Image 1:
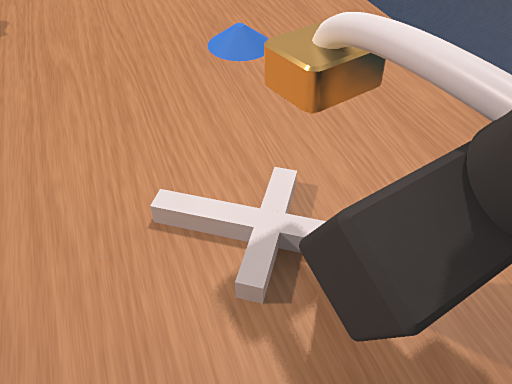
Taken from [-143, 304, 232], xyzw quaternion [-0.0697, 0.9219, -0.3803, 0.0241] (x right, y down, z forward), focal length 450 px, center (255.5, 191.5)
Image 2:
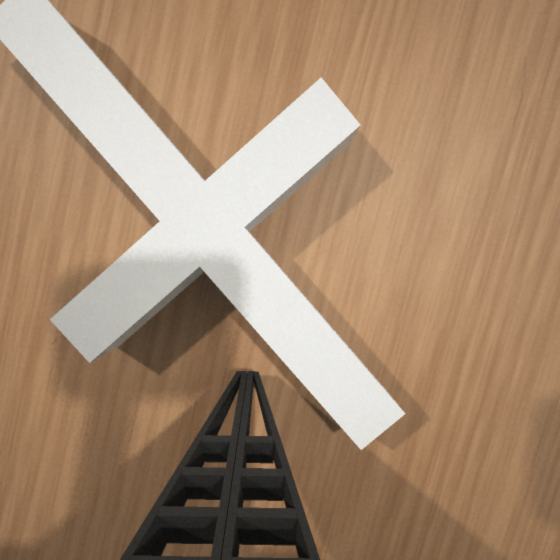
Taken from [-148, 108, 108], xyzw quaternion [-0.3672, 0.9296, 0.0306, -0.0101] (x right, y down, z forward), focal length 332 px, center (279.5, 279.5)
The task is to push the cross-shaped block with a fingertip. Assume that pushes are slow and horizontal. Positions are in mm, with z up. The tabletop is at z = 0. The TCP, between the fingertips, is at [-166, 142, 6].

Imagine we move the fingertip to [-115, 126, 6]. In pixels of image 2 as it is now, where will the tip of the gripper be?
[160, 229]

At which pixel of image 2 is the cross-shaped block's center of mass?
[208, 227]

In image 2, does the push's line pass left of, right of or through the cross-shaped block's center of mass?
Left of it

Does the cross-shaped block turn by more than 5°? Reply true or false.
true

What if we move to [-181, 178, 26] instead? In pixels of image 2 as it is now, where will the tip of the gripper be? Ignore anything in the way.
[189, 541]
